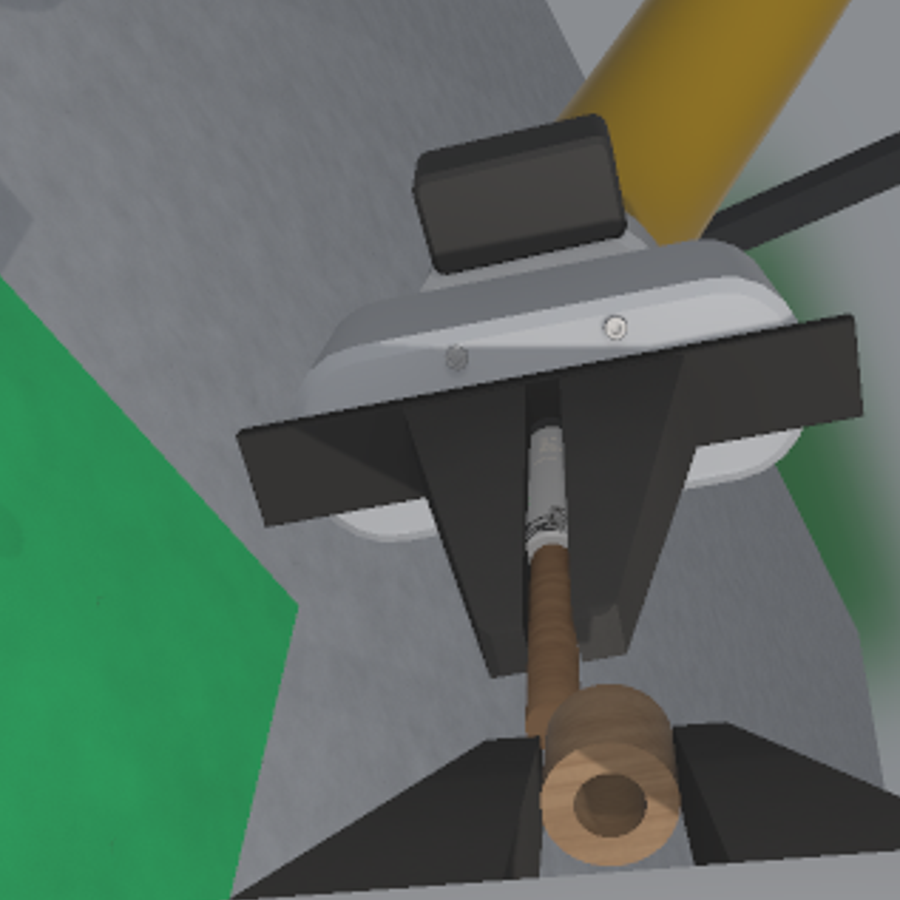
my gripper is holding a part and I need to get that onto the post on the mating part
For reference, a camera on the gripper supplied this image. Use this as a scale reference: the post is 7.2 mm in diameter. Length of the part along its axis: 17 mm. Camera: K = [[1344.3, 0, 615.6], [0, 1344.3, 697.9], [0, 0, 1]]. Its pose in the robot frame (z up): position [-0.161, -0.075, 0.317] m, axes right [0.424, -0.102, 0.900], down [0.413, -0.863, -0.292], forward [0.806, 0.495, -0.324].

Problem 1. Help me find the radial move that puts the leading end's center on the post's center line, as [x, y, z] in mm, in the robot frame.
[-2.8, 0.2, -6.4]
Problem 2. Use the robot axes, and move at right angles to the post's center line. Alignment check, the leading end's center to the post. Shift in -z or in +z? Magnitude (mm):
-z, 6.4 mm
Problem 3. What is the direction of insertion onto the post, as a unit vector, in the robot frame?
[0.50, 0.85, -0.19]
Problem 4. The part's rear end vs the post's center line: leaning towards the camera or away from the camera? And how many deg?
Towards, 4°
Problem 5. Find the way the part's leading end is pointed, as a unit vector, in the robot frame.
[0.56, 0.81, -0.18]
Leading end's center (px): [609, 741]
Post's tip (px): [553, 727]
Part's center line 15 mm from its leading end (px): [610, 799]
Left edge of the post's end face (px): [525, 728]
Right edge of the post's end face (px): [581, 725]
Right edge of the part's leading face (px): [673, 739]
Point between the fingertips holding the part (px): [608, 761]
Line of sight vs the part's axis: 26°
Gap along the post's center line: 4.7 mm
